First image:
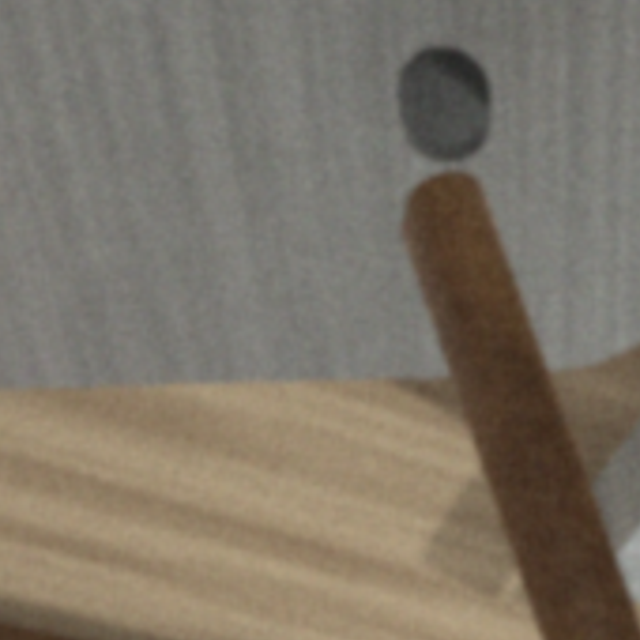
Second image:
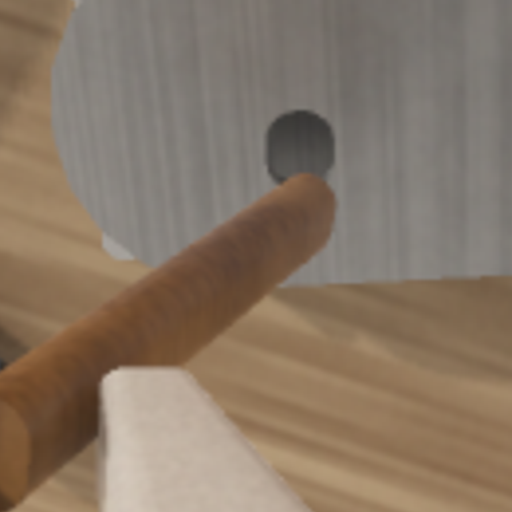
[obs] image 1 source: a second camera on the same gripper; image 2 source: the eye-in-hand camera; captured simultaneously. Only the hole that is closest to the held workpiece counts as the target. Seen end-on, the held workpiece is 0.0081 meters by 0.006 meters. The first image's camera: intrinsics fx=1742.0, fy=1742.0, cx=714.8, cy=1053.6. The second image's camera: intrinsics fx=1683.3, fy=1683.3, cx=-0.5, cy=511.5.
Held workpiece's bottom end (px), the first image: (442, 213)
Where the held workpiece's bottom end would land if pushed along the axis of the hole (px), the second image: (310, 152)
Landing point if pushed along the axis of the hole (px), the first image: (431, 104)
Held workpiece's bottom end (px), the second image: (304, 215)
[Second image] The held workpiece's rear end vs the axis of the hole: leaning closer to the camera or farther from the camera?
Closer
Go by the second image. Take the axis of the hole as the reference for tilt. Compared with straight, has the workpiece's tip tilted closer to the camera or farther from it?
Farther from the camera.
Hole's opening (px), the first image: (444, 106)
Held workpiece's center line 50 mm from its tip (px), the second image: (112, 360)
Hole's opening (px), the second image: (300, 152)
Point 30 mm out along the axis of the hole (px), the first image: (473, 357)
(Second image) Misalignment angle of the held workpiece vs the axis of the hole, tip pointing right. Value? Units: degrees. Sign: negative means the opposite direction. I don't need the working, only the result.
15
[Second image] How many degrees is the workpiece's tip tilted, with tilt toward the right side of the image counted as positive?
15°
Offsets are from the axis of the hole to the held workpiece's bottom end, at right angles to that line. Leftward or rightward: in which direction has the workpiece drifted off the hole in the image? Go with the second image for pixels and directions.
Rightward
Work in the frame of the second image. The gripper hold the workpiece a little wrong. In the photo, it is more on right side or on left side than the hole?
Right side
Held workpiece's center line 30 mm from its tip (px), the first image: (567, 566)
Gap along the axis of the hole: 13.9 mm
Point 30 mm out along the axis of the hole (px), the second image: (283, 297)
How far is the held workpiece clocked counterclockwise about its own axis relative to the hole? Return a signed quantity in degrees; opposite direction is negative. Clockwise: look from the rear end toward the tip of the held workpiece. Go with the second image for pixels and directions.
-10
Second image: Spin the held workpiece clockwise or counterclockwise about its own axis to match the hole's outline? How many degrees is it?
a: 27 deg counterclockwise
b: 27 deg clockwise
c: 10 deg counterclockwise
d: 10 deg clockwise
c
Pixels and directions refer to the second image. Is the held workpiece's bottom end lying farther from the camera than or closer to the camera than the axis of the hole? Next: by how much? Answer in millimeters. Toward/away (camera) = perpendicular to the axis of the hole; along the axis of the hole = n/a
0.0 mm
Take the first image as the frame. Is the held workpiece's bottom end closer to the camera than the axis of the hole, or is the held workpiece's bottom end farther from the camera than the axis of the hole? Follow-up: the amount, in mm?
Closer, 0.2 mm
